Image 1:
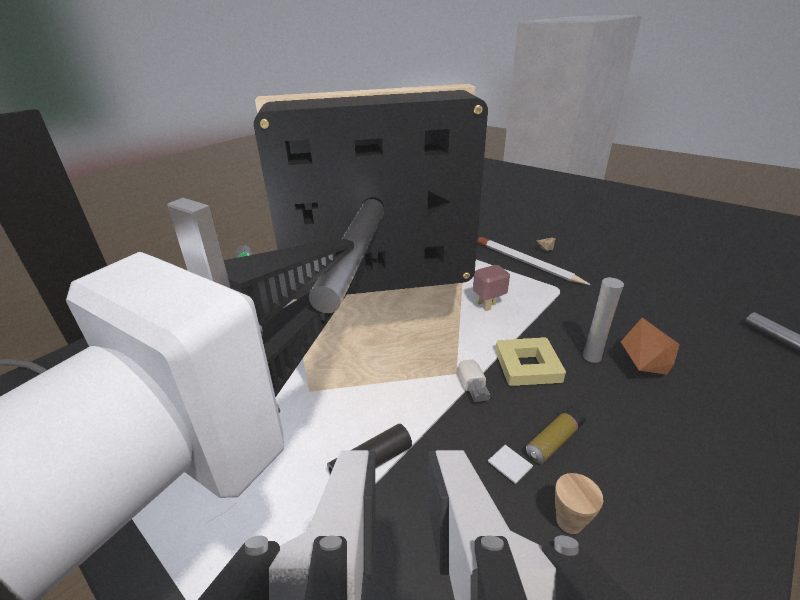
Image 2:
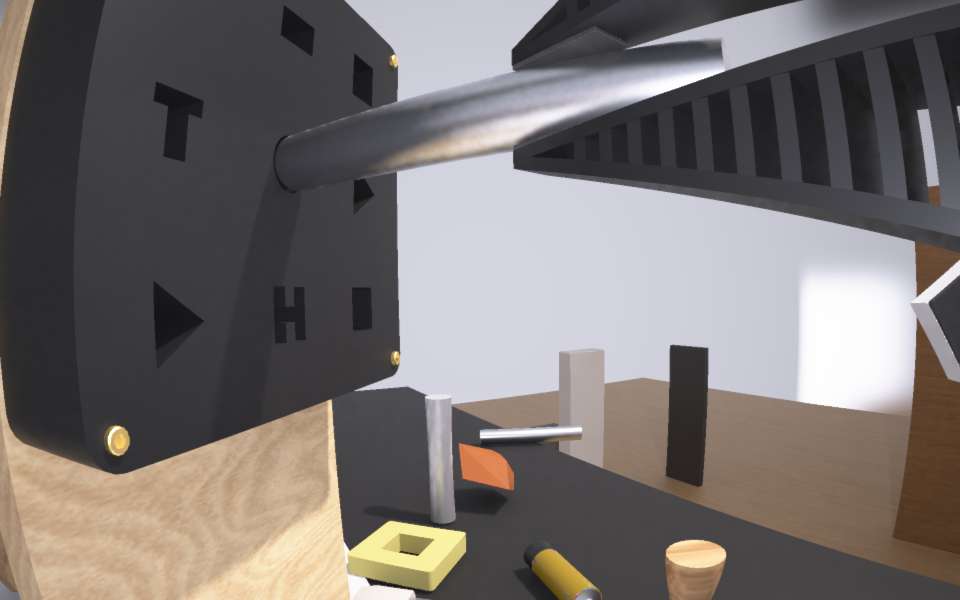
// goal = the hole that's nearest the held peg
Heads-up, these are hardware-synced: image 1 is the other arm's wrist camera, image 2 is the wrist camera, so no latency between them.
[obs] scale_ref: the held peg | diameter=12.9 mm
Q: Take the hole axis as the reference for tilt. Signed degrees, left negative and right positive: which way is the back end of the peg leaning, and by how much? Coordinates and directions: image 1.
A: -18°
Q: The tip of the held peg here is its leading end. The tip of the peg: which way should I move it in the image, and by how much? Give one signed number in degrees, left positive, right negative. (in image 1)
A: 18°
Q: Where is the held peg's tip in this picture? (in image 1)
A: (372, 210)
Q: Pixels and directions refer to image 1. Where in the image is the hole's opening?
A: (372, 208)
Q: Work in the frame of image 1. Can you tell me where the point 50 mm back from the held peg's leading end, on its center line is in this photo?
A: (349, 253)
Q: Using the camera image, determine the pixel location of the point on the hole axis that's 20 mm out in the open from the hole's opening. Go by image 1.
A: (376, 222)
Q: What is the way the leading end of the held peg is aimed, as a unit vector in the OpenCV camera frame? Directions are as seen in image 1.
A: [0.18, -0.55, 0.81]
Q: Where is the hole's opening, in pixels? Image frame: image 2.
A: (290, 164)
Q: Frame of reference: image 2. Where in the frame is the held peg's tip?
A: (297, 163)
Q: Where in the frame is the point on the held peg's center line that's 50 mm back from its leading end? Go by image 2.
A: (491, 116)
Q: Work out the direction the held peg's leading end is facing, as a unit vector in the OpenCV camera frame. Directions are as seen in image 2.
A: [-0.84, 0.00, 0.54]
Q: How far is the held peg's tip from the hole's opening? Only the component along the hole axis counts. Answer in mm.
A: 2 mm
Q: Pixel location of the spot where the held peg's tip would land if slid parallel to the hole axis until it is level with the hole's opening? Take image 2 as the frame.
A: (290, 164)
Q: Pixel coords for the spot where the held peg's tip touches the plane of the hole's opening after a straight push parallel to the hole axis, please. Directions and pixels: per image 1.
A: (372, 208)
